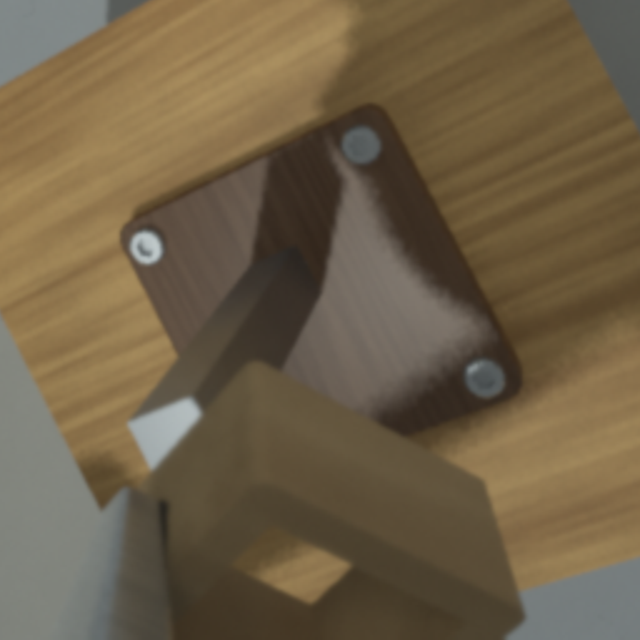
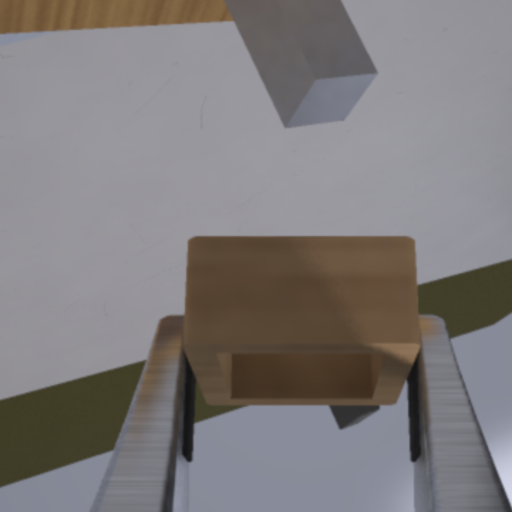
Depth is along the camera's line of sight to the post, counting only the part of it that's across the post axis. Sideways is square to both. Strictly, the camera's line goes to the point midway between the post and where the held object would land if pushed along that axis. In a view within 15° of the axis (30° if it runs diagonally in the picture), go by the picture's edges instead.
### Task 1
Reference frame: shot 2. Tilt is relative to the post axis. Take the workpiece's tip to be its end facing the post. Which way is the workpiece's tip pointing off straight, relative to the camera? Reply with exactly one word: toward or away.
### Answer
away

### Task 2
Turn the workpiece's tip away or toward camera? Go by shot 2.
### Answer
toward

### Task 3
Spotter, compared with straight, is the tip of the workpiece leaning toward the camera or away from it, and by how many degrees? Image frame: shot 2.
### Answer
Away from the camera, 10.6°

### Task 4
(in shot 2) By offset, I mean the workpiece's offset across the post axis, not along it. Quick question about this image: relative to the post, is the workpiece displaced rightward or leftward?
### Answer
It's displaced leftward.

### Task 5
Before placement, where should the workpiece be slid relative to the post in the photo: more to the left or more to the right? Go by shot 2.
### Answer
It should be slid more to the right.

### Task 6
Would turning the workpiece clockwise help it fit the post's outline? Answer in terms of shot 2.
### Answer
Yes.

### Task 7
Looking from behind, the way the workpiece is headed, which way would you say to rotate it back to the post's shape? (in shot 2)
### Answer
Clockwise.

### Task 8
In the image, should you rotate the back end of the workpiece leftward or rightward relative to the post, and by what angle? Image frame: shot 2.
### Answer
Rightward, 22.0°

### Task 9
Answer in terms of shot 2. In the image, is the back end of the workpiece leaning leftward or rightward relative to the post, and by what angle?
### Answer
Leftward, 22.0°

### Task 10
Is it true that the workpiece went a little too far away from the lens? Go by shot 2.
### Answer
Yes
